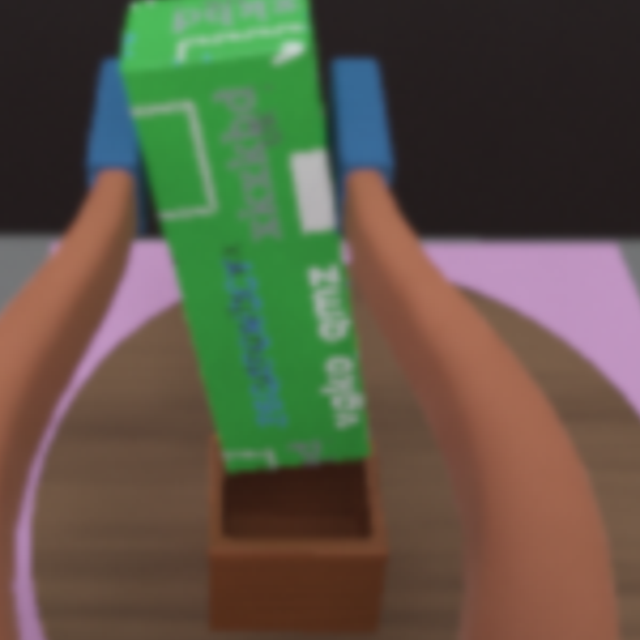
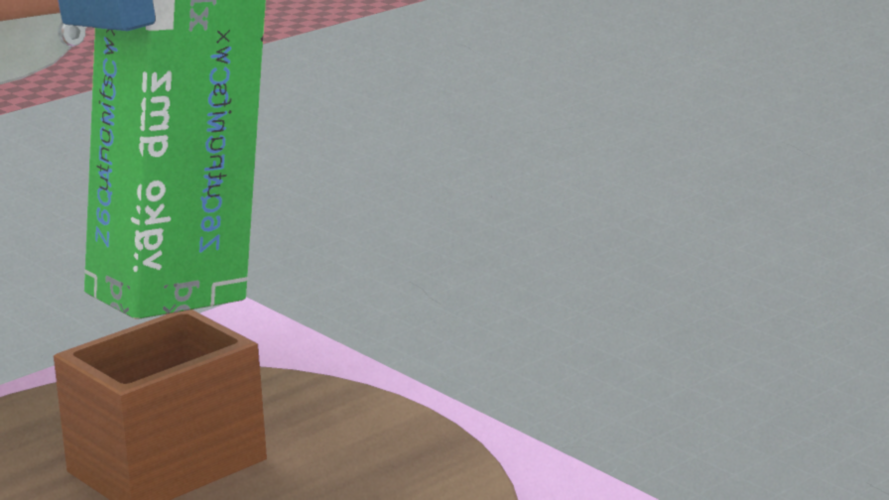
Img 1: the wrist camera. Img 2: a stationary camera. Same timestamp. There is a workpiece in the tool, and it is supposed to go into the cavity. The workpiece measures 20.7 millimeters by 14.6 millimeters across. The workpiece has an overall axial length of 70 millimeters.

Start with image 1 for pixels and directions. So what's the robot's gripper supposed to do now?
Swing the workpiece's tail end 9° right, pivoting on its leading end. Move the workpiece 4.2 mm closer to the camera. Then push it straight in.

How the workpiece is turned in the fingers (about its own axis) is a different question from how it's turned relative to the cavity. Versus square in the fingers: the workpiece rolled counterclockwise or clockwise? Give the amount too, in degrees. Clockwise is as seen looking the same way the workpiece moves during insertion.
0°

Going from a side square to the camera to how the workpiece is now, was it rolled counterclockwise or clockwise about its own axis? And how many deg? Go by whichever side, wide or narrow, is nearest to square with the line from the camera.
clockwise, 7°
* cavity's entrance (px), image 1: (295, 490)
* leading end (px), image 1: (296, 422)
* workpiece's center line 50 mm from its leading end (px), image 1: (242, 158)
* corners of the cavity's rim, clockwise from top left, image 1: (223, 444), (363, 445), (373, 539), (221, 538)
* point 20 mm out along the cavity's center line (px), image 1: (299, 401)
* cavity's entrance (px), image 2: (155, 347)
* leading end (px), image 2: (165, 296)
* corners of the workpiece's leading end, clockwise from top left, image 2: (81, 292), (193, 274), (248, 300), (135, 320)
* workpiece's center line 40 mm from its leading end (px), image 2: (179, 41)
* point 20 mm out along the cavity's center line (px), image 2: (144, 229)
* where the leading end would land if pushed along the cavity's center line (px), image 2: (171, 355)
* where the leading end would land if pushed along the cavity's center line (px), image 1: (294, 465)
